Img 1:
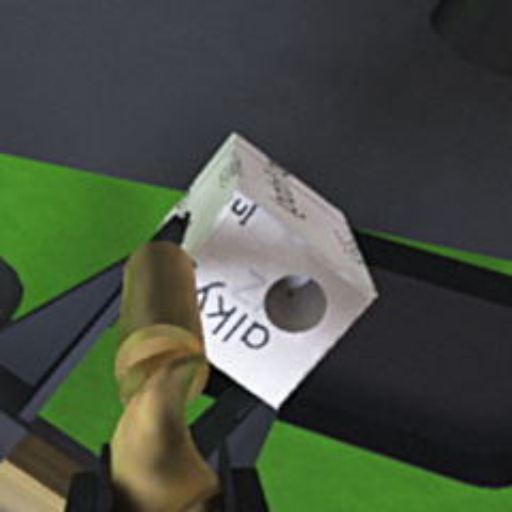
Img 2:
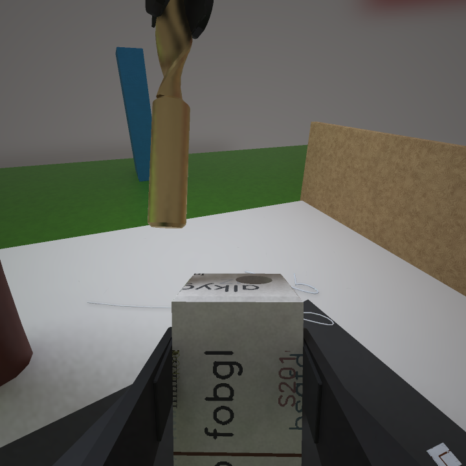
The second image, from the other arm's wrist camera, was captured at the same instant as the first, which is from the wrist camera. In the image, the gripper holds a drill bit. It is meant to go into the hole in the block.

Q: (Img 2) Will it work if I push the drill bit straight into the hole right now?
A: Not yet. Tilt the drill bit's back end 2° left and 5° towards the camera, pivoting on its leading end. Shift the drill bit 25.7 mm right and 1.6 mm away from the camera. Then slide it straight in.

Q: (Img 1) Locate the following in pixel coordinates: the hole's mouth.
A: [295, 304]

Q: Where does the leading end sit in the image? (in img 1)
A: [159, 272]

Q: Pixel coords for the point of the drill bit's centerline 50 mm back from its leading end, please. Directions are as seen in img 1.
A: [163, 430]

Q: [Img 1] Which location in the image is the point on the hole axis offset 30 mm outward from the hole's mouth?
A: [312, 390]

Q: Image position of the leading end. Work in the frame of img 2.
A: [166, 227]

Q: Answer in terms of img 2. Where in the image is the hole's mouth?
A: [253, 279]

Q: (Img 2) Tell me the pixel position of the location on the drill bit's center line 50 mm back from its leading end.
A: [173, 59]

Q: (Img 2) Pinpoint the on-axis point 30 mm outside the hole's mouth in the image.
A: [254, 180]

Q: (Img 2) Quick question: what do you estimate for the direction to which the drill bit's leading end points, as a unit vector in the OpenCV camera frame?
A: [-0.03, 1.00, -0.04]

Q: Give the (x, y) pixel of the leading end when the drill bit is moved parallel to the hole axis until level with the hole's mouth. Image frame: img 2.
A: [167, 282]

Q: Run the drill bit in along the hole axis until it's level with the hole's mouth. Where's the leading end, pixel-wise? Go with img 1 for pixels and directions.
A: [166, 237]
